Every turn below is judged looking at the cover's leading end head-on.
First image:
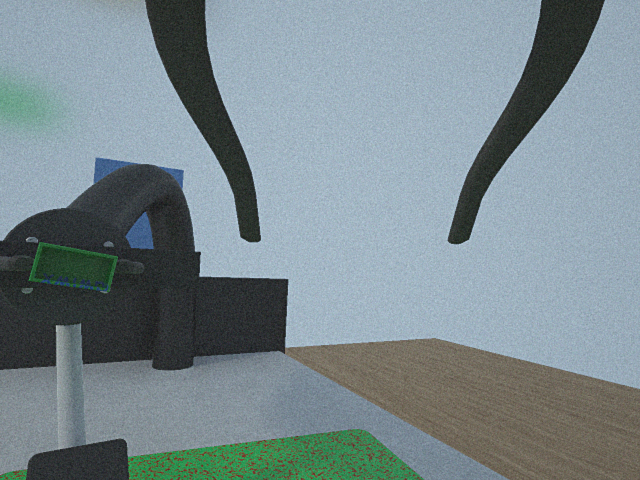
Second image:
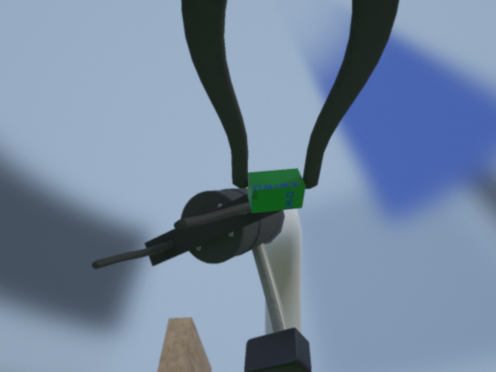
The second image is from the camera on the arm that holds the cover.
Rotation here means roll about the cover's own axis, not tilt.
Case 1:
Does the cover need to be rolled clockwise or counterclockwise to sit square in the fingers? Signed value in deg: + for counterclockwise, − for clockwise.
9
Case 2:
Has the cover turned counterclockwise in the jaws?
no
